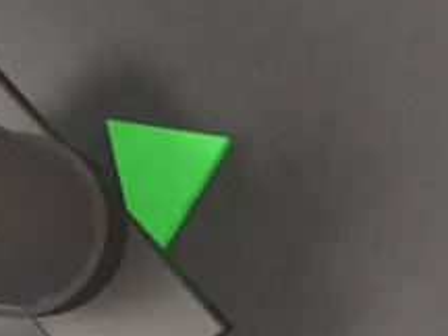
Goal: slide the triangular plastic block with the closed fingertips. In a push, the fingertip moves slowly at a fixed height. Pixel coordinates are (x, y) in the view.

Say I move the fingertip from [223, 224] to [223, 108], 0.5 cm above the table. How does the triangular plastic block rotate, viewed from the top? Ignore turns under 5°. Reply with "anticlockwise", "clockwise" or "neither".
anticlockwise
